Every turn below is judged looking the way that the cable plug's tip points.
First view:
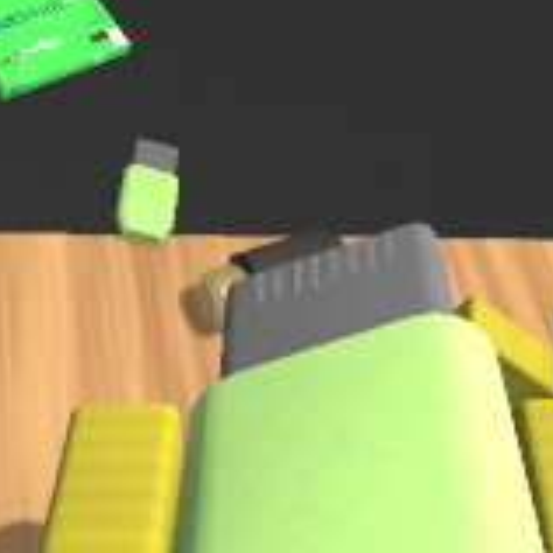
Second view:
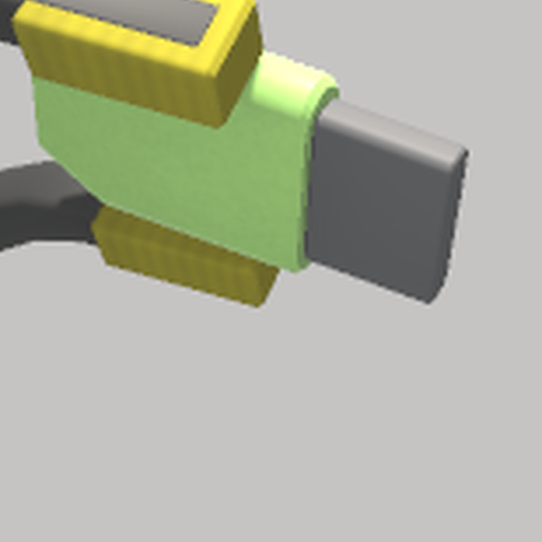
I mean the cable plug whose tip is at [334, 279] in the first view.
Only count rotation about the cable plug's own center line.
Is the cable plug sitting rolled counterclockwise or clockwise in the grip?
Counterclockwise

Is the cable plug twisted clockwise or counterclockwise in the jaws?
Counterclockwise
